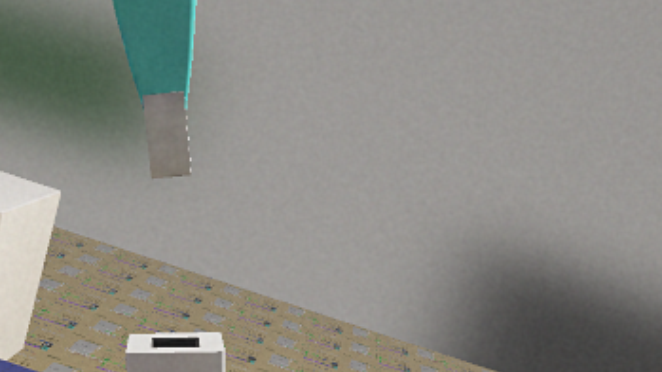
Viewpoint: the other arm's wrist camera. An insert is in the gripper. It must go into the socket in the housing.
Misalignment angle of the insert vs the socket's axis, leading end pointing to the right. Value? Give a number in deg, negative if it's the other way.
4.4
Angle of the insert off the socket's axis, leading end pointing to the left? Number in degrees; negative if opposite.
-4.4
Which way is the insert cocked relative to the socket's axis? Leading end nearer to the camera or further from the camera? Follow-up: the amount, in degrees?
3.6° further
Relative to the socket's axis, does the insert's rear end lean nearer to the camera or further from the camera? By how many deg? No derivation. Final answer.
3.6° nearer
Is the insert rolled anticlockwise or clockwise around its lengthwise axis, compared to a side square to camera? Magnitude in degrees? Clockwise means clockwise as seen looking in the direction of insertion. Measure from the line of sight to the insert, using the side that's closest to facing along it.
1.6° clockwise
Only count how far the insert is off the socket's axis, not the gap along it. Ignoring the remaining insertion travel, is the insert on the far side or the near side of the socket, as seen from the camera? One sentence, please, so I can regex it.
It is on the far side.
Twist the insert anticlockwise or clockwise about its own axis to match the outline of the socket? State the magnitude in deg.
1.2° anticlockwise
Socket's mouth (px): [175, 342]
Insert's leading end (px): [171, 174]
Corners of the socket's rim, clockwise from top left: [153, 338], [196, 337], [197, 346], [153, 347]
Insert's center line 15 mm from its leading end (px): [162, 77]
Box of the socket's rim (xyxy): [153, 337, 197, 347]
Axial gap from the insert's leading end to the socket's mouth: 26.9 mm
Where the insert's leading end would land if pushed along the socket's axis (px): [175, 338]
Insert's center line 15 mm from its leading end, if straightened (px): [169, 76]
